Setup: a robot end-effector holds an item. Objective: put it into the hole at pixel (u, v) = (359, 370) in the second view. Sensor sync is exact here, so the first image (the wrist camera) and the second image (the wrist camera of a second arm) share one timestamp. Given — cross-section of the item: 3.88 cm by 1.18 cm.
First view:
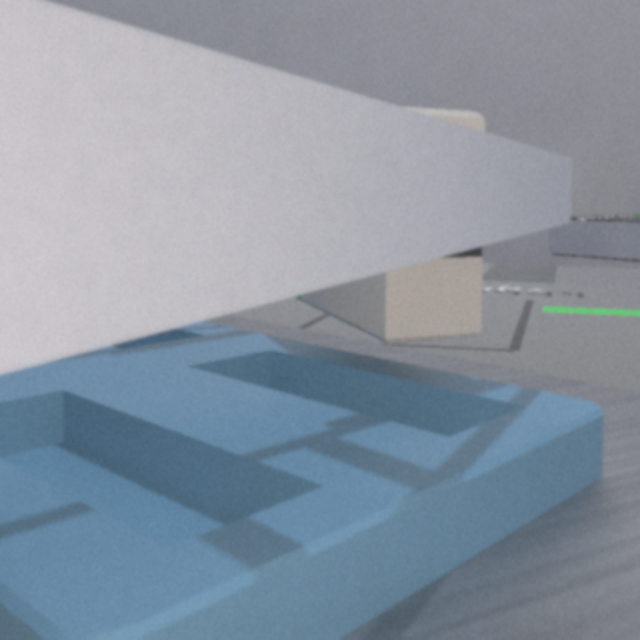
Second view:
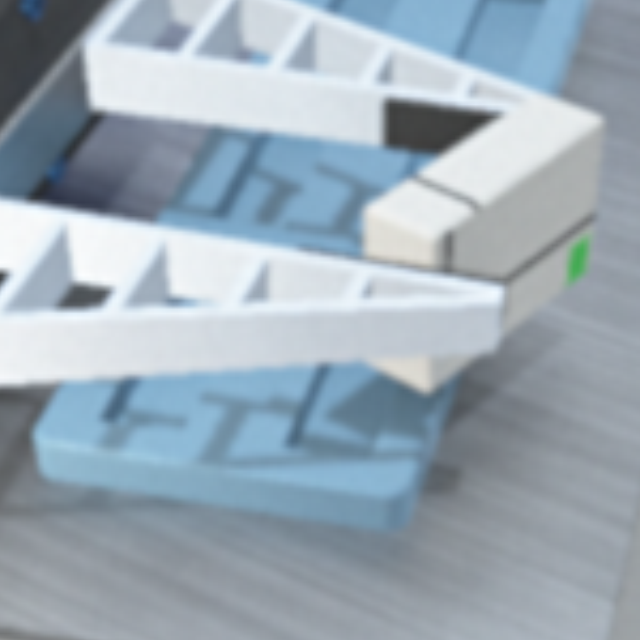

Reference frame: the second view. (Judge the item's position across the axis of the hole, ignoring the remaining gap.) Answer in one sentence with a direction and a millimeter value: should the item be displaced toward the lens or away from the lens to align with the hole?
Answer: It should be displaced 6.7 mm toward the lens.
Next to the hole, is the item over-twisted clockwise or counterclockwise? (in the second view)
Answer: clockwise
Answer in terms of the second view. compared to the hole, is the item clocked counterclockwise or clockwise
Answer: clockwise
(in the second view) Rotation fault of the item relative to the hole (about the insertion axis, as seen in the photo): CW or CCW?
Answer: CW
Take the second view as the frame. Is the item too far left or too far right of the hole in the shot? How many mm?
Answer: Right, 17.3 mm
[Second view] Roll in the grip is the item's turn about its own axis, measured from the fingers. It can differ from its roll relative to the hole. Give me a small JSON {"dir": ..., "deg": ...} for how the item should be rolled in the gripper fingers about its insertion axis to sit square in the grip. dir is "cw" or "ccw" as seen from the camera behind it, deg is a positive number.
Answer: {"dir": "ccw", "deg": 23}
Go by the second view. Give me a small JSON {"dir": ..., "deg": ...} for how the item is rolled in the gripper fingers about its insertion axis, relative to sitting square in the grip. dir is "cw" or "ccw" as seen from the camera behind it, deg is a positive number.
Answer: {"dir": "cw", "deg": 23}
